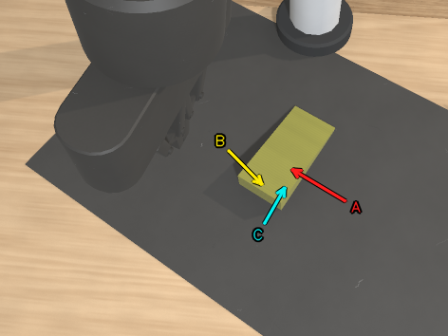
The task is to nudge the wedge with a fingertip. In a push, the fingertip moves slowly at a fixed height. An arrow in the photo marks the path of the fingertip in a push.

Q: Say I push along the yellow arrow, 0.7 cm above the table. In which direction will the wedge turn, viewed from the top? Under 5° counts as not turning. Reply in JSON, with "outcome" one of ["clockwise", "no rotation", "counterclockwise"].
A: {"outcome": "counterclockwise"}
